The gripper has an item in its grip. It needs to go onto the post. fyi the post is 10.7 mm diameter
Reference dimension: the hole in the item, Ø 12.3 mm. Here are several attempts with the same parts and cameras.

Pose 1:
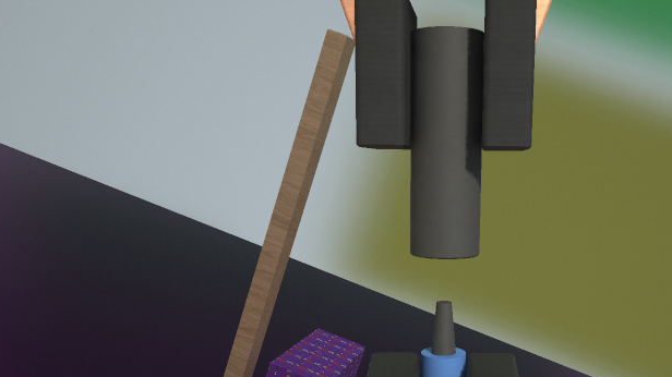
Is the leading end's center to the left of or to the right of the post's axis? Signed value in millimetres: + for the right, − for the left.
0
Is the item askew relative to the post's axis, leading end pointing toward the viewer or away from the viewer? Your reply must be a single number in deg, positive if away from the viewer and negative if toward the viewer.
0
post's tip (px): (444,302)
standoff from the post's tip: 10 mm

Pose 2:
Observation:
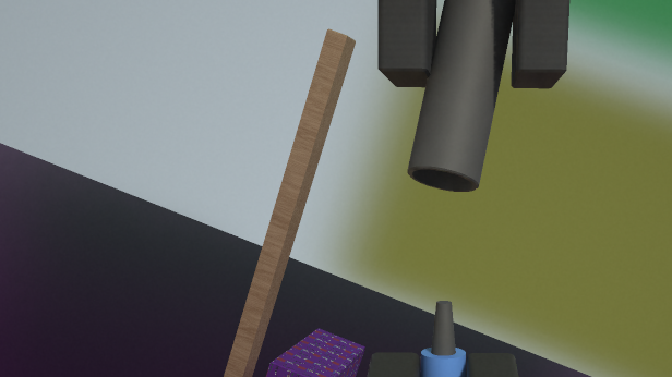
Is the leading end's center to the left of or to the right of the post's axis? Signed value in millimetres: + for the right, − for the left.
-1
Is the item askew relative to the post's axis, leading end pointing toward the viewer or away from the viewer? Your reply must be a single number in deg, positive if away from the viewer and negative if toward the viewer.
-18
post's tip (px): (444,302)
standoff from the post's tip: 25 mm

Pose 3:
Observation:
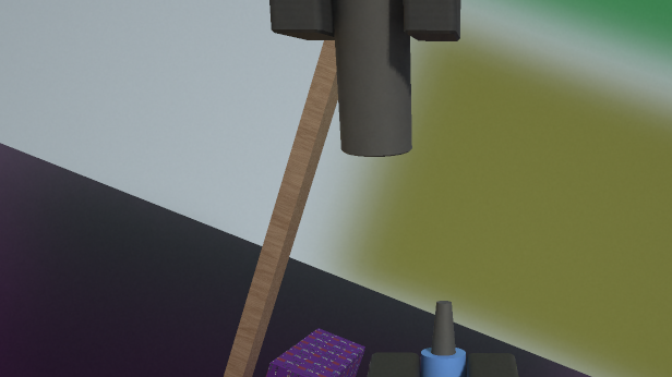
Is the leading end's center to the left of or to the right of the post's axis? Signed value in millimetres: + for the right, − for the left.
-14
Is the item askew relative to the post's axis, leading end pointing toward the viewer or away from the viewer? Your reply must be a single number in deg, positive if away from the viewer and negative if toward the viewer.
12
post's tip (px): (444,302)
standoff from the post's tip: 31 mm

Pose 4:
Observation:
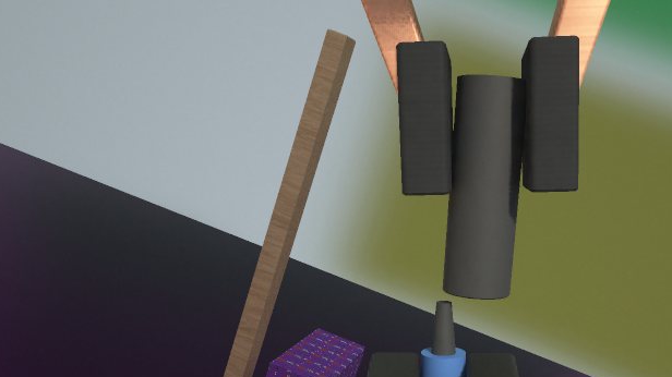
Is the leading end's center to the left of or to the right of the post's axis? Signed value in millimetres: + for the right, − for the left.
7
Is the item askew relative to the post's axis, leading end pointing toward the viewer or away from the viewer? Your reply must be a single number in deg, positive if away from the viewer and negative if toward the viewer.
0
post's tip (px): (444,302)
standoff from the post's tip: 2 mm

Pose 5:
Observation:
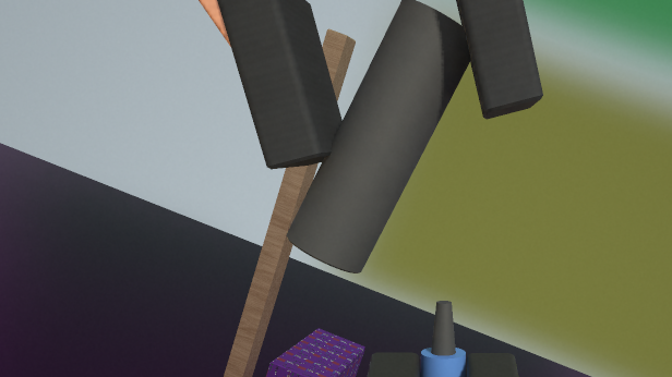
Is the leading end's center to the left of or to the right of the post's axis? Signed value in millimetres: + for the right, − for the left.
-23
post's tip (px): (444,302)
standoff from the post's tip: 13 mm

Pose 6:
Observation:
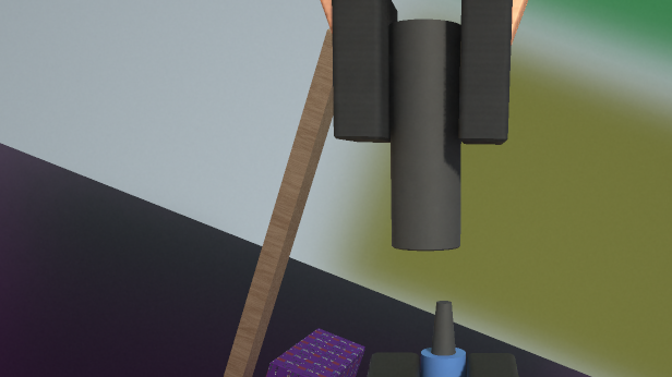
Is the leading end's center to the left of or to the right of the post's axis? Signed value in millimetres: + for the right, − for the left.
-4
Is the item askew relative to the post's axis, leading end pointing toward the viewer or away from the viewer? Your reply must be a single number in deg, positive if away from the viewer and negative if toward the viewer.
0
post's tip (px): (444,302)
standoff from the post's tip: 12 mm

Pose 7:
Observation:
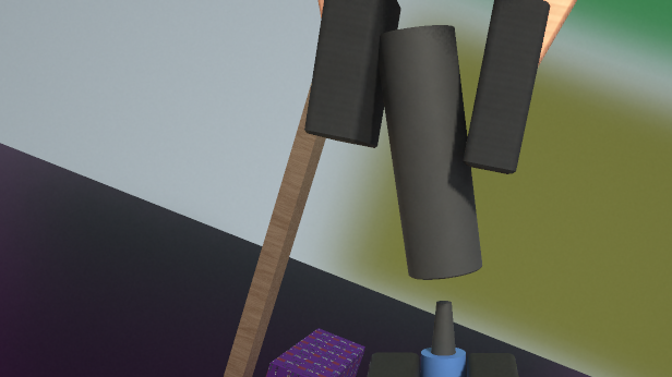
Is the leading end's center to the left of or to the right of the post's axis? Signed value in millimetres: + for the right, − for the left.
0
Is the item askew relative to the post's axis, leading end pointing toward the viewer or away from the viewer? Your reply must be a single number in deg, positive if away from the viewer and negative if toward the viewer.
3
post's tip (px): (444,302)
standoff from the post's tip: 8 mm

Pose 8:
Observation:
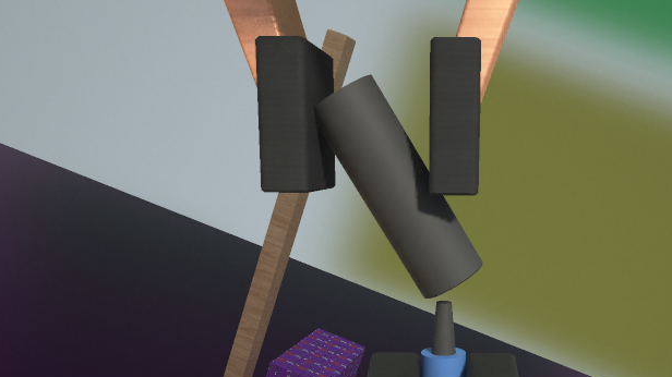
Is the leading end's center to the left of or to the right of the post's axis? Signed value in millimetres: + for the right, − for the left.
2
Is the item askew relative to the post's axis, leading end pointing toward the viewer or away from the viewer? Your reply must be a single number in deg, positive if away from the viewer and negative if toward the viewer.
2
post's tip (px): (444,302)
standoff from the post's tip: 5 mm
